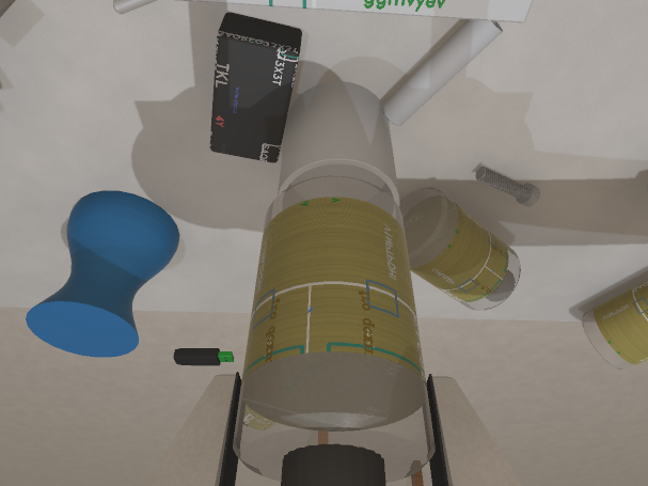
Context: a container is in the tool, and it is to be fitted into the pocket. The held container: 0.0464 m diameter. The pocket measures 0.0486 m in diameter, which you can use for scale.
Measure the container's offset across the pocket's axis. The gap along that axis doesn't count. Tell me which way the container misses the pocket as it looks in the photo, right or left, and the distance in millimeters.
Left, 1.6 millimeters
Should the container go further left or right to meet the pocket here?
right
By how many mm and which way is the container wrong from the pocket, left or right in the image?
1.6 mm left
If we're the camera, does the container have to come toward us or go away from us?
away from us
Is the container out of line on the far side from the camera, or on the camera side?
On the camera side, 26.8 mm.
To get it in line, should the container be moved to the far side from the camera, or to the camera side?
To the far side from the camera, 26.8 mm.
